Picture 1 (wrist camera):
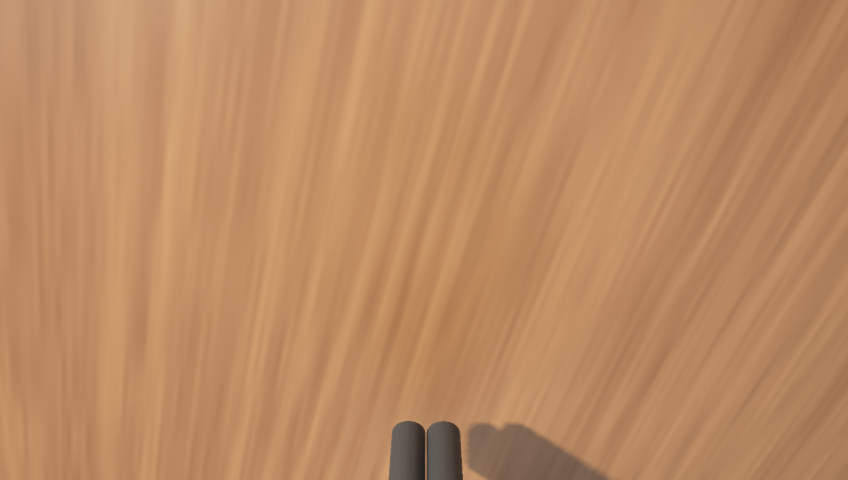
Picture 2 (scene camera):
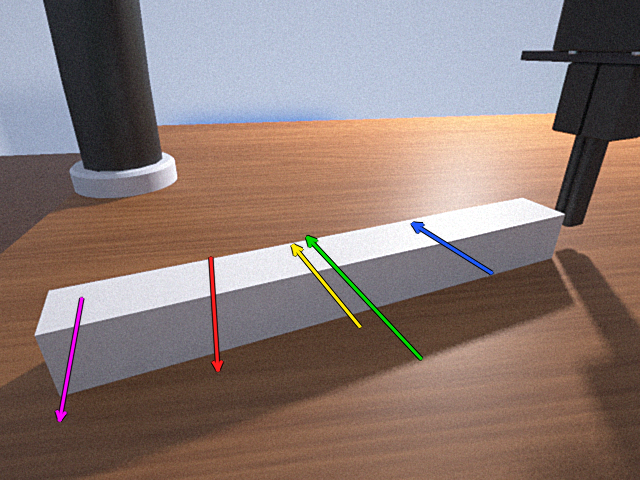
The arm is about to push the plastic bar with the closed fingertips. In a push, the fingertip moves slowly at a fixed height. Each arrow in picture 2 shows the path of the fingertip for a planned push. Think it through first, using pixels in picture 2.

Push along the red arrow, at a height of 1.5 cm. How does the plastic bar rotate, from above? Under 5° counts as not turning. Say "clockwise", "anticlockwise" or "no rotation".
Center of mass: (352, 271)
Path: (210, 258) to (217, 369)
Looking along the push, its line passes 6.9 cm right of the center of mass.
Pushing on the right turns it counterclockwise.
Answer: anticlockwise
